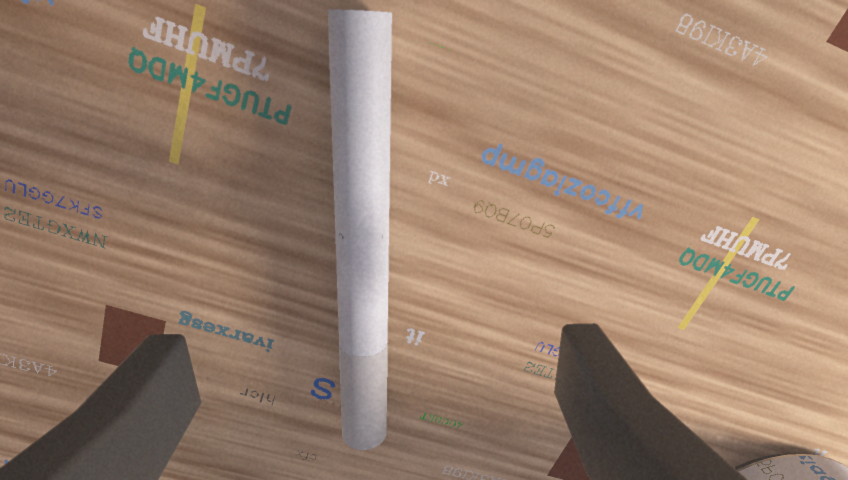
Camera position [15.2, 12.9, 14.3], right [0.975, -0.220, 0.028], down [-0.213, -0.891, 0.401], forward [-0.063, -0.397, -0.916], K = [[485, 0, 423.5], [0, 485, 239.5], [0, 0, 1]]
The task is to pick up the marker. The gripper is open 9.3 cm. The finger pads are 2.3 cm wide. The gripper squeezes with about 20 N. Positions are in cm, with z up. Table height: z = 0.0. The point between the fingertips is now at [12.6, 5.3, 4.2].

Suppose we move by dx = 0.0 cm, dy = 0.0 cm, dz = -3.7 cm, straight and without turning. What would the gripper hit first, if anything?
Nothing
